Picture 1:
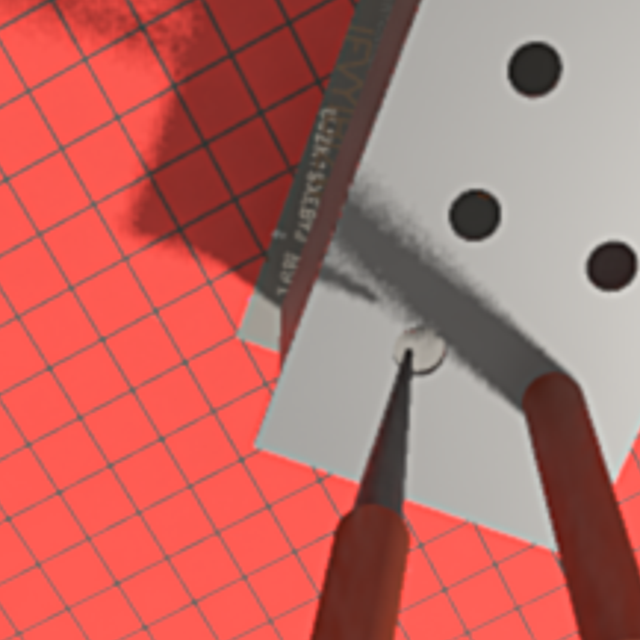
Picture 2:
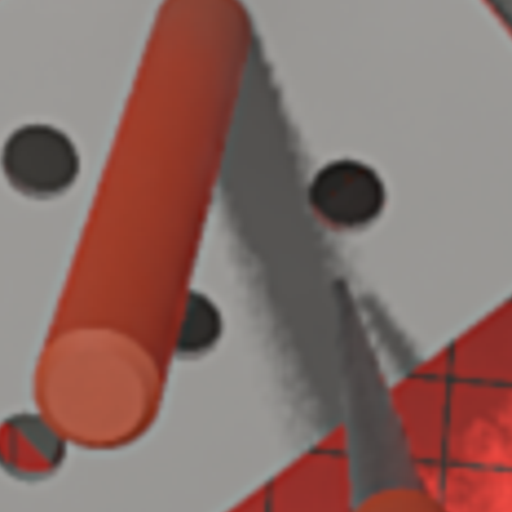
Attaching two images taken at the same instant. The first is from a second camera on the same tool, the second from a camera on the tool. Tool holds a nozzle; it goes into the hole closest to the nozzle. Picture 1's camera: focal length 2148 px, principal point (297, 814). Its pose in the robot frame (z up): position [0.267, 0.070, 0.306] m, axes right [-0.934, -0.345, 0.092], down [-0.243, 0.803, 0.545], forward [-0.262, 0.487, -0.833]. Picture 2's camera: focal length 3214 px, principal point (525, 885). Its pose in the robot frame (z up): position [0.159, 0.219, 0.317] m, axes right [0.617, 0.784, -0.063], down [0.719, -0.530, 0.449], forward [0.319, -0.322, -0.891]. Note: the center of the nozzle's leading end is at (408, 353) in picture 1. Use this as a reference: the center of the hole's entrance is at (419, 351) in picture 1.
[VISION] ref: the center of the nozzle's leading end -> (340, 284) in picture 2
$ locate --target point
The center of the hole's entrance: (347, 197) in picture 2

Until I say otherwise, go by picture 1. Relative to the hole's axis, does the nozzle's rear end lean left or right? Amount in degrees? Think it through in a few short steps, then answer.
Tip at (408, 353)
50 mm back along its center line: (371, 544)
If it were straight, that would be at (429, 517)
The difference has a component of 62.2 px left
At about 9.82 px/mm, that's 62.2 / 9.82 = 6.3 mm
Its rear end leans asin(6.3 / 50) = 7° that way, so its tip points right
So: Left, 7°

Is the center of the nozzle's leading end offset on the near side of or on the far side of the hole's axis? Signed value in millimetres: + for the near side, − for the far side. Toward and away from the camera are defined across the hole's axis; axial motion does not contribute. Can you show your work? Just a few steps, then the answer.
Picture 1: tip at (408, 353), hole at (419, 351)
Picture 2: tip at (340, 284), hole at (347, 197)
Let g be the gap along the axis, d the offset away from picture 1's camera, and s the offset to the right in picture 1
s ≈ -1.3 mm
In picture 1 it looks 0.0 mm out along the axis: 0.33 g + 0.94 d + 0.01 s = 0.0
In picture 2 it looks 7.0 mm out along the axis: 0.33 g - 0.92 d - 0.21 s = 7.0
Solving: g = 10.3 mm, d = -3.6 mm
So: 3.6

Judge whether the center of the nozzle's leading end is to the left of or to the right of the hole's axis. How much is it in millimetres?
Left, 1.3 mm
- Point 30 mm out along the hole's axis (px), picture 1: (431, 439)
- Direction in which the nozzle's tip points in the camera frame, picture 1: [0.12, -0.57, 0.81]
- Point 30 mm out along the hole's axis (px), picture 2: (328, 329)
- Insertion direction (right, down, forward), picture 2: [0.00, -0.52, 0.86]
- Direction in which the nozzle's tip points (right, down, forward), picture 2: [-0.13, -0.52, 0.84]
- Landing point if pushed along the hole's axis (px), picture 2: (346, 240)
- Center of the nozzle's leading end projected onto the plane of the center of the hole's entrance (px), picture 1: (405, 325)

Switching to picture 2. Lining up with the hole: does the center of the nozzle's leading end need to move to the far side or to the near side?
Near side

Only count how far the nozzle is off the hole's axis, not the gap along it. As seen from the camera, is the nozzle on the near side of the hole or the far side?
far
